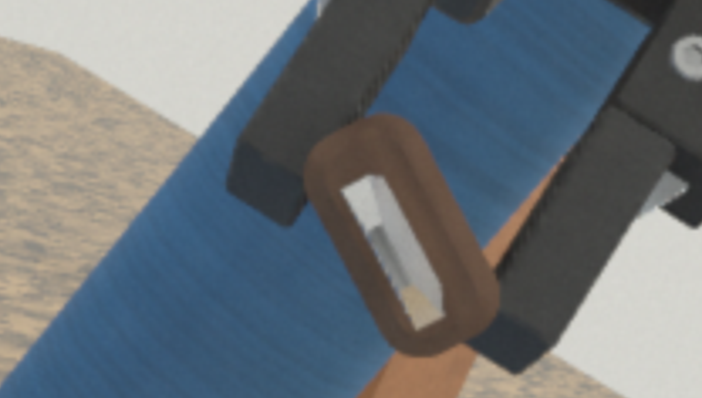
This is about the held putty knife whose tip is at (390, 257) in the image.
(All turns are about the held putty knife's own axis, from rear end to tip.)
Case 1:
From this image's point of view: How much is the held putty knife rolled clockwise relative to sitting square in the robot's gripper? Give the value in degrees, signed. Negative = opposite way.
29.2
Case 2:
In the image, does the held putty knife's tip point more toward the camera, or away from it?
Toward
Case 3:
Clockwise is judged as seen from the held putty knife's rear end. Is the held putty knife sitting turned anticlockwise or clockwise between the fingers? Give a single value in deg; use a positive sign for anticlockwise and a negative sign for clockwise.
29.2
